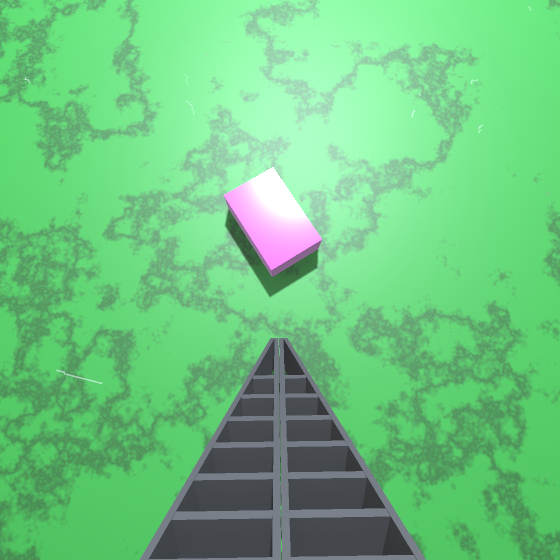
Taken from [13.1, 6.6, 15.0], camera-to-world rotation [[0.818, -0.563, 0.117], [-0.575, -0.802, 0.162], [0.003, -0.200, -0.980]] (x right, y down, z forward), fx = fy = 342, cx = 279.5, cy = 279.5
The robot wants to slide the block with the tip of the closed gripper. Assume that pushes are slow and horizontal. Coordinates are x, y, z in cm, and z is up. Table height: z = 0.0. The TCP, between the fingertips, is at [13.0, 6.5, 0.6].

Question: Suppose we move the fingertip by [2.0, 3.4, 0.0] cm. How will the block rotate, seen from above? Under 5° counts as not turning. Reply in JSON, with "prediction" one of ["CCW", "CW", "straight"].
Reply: {"prediction": "straight"}

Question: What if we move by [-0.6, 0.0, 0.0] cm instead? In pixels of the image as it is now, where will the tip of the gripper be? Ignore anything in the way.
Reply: [266, 361]

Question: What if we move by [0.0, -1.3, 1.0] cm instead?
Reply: [298, 381]

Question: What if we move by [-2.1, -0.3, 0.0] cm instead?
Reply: [240, 388]
